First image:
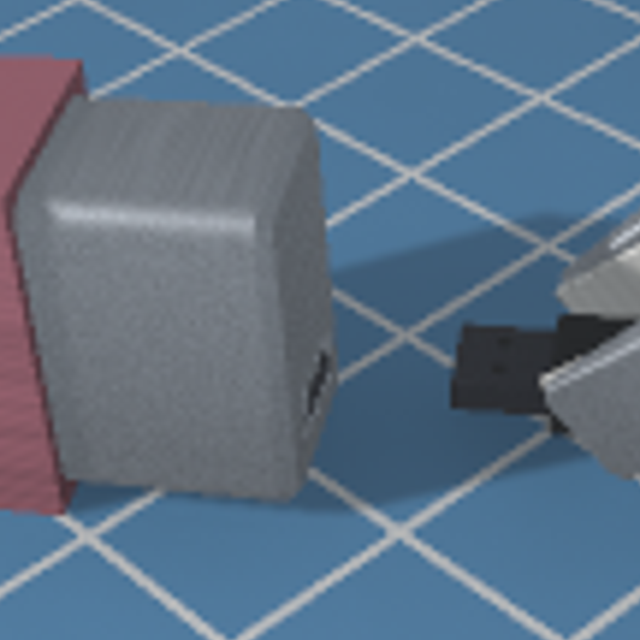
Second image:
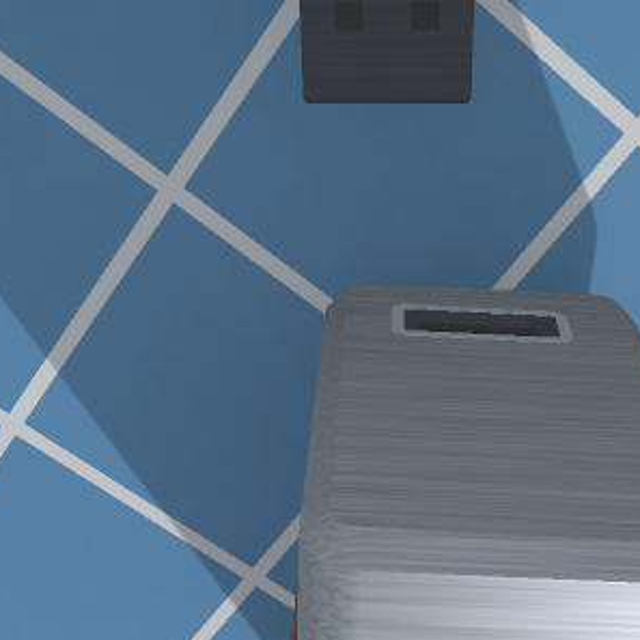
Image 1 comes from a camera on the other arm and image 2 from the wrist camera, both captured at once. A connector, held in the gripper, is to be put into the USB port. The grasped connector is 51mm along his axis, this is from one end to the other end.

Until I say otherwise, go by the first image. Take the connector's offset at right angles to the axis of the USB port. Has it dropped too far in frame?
No

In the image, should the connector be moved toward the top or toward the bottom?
Bottom

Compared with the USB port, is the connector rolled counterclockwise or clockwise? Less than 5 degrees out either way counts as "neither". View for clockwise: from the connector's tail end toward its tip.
neither

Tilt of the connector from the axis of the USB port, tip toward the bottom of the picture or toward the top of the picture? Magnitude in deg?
0 degrees

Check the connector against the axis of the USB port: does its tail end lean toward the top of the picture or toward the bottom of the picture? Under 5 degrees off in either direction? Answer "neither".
neither

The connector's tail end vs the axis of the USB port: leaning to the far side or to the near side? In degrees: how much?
3 degrees to the far side

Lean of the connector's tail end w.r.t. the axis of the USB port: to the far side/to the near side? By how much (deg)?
3 degrees to the far side

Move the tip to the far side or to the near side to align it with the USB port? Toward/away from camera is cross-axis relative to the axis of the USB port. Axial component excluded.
near side

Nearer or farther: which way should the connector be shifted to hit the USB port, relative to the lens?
Nearer
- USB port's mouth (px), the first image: (316,385)
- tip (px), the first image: (456,365)
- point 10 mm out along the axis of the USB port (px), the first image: (395,392)
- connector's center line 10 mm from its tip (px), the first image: (536,371)
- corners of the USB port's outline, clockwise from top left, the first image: (325,340), (328,369), (307,431), (304,401)
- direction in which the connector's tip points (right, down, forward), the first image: [-0.97, -0.08, 0.23]
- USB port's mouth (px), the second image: (480,323)
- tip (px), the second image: (387,98)
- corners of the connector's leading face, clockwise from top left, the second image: (306,92), (467,92), (471,104), (302,104)
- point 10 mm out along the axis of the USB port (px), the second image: (493,194)
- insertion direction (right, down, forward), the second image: [-0.05, 0.82, 0.57]
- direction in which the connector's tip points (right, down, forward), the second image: [0.00, 0.84, 0.54]
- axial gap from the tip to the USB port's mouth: 16.0 mm
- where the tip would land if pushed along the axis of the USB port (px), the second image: (377,309)
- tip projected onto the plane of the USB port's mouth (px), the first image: (331,355)

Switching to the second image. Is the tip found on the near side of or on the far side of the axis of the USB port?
far side
